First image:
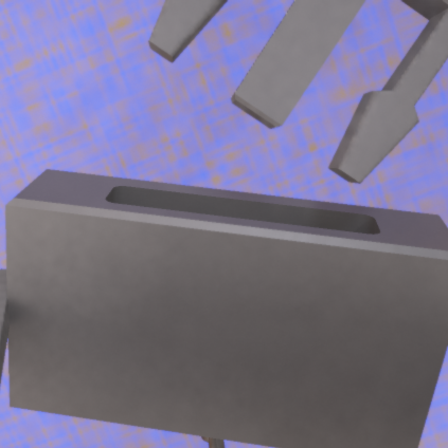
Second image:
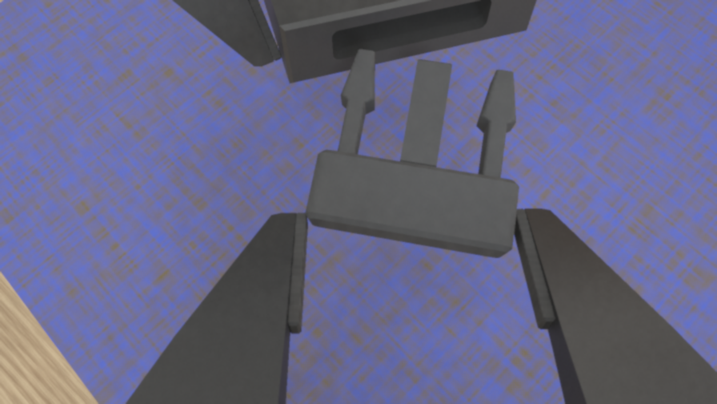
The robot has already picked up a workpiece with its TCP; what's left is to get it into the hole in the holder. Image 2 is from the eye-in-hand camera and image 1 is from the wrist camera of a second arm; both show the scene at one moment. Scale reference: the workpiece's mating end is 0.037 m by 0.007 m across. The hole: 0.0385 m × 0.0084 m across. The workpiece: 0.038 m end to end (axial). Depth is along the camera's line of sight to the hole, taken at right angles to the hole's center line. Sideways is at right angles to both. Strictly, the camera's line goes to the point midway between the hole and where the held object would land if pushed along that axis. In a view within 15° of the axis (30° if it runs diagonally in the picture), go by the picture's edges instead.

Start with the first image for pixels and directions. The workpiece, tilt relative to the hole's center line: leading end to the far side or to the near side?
near side
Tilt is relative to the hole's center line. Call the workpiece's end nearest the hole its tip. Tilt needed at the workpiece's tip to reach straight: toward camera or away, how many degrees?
Away, 18°
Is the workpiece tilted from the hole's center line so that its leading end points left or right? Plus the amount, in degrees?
26° left
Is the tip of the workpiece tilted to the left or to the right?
The tip is tilted to the left.
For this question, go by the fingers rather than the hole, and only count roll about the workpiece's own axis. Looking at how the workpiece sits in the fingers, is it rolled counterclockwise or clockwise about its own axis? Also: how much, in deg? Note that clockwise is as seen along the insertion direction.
2° counterclockwise
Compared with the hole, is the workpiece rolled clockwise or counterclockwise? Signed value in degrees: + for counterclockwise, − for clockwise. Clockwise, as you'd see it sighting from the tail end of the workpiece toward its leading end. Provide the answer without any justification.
+2
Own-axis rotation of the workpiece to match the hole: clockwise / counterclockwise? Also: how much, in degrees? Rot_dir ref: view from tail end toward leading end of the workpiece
2° clockwise
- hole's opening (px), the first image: [241, 208]
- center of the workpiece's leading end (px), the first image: [253, 114]
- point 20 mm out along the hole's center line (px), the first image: [260, 64]
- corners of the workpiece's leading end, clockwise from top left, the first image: [147, 39], [361, 183], [348, 182], [150, 48]
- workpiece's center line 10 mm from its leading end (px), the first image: [296, 49]
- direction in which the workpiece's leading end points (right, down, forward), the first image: [-0.55, 0.82, 0.15]
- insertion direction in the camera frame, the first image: [-0.08, 0.91, 0.42]
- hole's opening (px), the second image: [412, 29]
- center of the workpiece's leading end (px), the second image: [433, 68]
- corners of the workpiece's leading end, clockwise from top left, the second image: [358, 48], [514, 71], [506, 87], [359, 65]
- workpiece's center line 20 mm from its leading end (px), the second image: [419, 153]
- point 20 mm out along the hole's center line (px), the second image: [444, 91]
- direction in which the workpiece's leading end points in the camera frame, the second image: [0.18, -0.95, 0.24]
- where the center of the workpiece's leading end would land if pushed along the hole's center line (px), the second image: [412, 28]
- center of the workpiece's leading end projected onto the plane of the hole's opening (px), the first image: [240, 209]
